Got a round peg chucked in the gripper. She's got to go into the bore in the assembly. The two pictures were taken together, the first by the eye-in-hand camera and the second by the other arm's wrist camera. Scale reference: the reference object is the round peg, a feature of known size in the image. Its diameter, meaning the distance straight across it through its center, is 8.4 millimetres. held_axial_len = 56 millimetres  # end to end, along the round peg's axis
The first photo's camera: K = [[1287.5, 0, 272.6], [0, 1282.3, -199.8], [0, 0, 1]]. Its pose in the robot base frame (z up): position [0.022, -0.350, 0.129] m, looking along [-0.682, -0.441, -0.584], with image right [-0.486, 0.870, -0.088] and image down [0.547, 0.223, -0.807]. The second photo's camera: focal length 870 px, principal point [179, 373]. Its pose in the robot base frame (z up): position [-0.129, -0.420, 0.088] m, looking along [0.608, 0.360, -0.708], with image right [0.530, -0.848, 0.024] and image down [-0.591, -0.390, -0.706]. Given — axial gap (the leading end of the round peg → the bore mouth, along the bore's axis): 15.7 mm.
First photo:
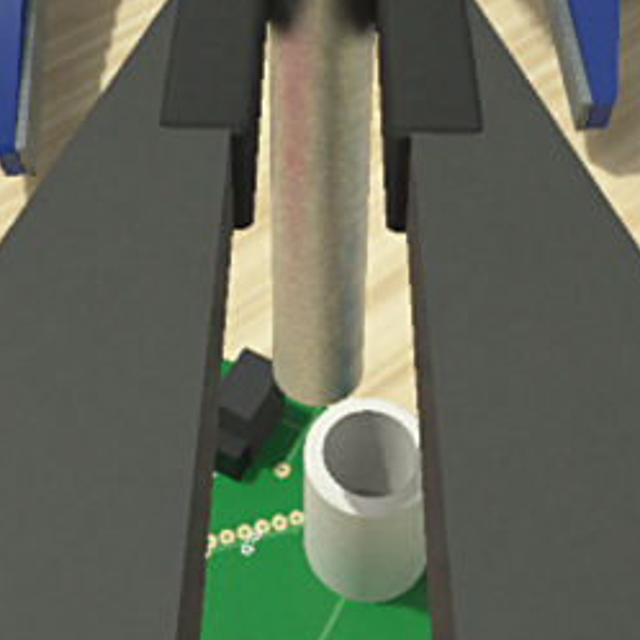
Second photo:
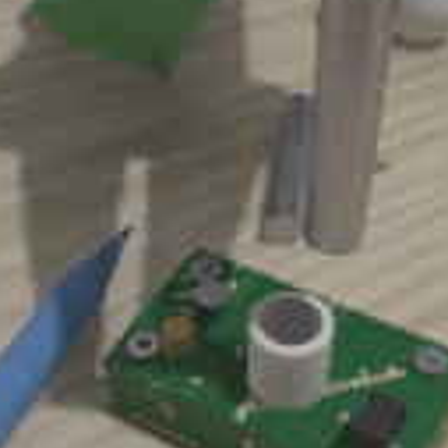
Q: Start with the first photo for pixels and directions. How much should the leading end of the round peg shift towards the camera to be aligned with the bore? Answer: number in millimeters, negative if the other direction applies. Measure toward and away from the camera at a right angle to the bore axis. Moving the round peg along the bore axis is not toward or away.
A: -3
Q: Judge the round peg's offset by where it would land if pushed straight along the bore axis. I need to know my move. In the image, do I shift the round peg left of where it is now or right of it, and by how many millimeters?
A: Right of it, 5 mm
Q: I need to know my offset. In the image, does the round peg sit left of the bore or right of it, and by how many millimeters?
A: Left of it, 5 mm
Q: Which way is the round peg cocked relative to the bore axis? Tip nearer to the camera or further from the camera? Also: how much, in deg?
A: 0°
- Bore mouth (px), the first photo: [369, 452]
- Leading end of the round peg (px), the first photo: [318, 366]
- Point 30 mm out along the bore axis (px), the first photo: [378, 235]
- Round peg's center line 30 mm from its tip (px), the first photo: [320, 119]
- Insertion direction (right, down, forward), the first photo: [0.01, 0.88, 0.47]
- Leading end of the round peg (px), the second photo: [333, 234]
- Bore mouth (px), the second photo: [290, 321]
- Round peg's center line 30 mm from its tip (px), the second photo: [355, 36]
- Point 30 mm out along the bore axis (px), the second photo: [300, 163]
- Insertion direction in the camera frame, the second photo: [0.06, 0.60, 0.80]
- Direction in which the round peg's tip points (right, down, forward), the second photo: [0.06, 0.60, 0.80]
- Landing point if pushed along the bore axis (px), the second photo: [325, 309]
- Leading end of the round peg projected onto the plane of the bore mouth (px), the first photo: [317, 474]
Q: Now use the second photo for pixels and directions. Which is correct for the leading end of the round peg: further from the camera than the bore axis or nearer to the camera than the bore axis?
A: Further
